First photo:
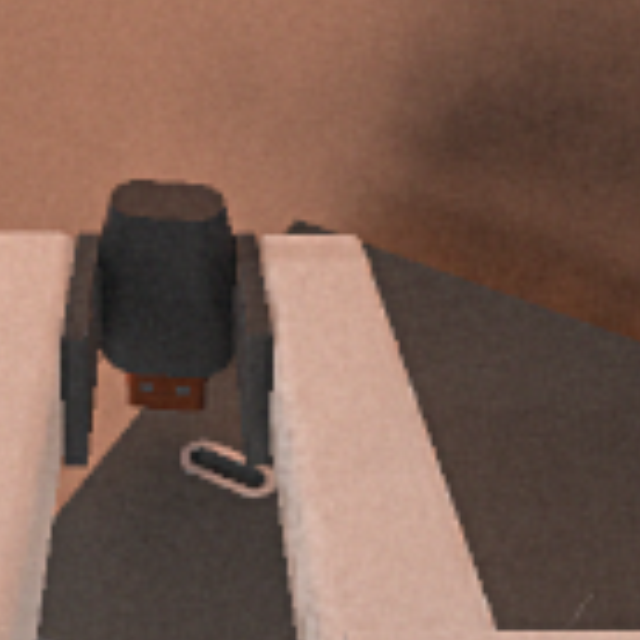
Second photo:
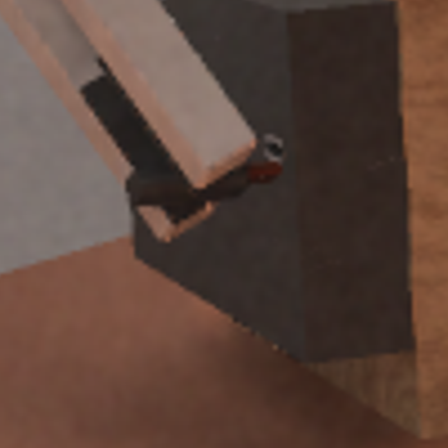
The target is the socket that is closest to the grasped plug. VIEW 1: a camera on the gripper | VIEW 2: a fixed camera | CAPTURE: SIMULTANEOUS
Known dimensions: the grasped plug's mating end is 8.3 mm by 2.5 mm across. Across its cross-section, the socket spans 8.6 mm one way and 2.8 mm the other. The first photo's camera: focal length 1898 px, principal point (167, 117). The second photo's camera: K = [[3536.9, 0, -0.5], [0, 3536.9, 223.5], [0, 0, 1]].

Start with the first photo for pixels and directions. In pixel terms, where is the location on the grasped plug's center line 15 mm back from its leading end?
(166, 295)
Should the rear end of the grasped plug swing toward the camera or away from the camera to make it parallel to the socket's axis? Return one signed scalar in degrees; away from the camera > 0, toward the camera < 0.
0
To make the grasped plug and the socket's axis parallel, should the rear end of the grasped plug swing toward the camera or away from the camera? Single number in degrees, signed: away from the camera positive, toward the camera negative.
0
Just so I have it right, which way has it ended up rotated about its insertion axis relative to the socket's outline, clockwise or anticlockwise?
Anticlockwise
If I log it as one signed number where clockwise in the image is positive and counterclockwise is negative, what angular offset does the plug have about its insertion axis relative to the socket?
-24°
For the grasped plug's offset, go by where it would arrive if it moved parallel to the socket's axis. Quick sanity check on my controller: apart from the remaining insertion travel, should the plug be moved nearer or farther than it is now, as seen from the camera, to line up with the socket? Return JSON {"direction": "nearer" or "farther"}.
{"direction": "nearer"}
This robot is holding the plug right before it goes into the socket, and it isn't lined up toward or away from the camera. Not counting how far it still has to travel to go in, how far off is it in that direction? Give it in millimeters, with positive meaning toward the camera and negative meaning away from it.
-6.4 mm
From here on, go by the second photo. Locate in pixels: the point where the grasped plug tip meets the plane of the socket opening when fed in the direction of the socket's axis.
(290, 169)
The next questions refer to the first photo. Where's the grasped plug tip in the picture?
(166, 402)
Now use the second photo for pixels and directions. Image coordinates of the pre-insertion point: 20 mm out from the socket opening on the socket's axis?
(171, 160)
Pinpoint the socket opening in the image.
(274, 149)
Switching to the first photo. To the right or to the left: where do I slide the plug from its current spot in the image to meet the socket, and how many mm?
To the right, 6.4 mm
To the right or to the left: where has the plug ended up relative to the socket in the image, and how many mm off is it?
To the left, 6.4 mm
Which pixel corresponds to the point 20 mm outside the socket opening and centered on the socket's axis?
(232, 323)
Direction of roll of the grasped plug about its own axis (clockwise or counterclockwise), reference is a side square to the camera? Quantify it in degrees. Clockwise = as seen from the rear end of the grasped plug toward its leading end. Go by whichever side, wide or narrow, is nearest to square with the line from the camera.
6 deg clockwise
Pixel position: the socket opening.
(228, 468)
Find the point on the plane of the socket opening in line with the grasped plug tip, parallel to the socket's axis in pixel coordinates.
(166, 421)
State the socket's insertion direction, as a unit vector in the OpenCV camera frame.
[0.00, 0.80, 0.60]
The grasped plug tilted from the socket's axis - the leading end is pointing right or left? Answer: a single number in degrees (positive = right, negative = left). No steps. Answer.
0
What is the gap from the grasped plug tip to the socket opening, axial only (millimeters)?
2.7
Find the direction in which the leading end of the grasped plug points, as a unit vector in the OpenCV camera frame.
[0.00, 0.80, 0.60]
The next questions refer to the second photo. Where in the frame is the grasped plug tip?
(276, 171)
